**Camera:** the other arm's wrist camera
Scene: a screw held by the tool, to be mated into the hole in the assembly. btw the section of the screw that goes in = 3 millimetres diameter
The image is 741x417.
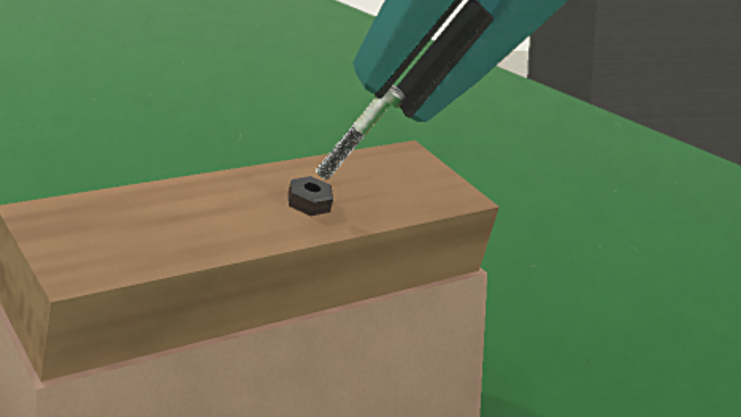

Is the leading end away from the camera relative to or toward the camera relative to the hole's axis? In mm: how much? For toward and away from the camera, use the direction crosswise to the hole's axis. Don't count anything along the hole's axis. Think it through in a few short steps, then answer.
Leading end at (321, 175), hole at (312, 187)
Gap along the axis ≈ 3.5 mm
Pushed straight in, it lands at (317, 191)
Its miss has a component of 2.7 px toward the camera
Scale that way ≈ 2.8 px/mm
Offset = 2.7 / 2.8 = 1.0 mm
=> 1.0 mm toward
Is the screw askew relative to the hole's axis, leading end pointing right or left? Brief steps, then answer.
Leading end at (321, 175)
20 mm back along its center line: (391, 91)
If it were straight, that would be at (345, 77)
The difference has a component of 48.8 px right
At about 5.77 px/mm, that's 48.8 / 5.77 = 8.5 mm
Its tail end leans asin(8.5 / 20) = 25° that way, so its leading end points left
=> left
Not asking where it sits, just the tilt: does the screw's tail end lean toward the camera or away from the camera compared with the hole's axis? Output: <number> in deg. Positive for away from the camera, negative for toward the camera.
10
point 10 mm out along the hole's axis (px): (323, 140)
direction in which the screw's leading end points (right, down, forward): [-0.59, 0.77, 0.24]
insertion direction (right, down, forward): [-0.17, 0.91, 0.38]
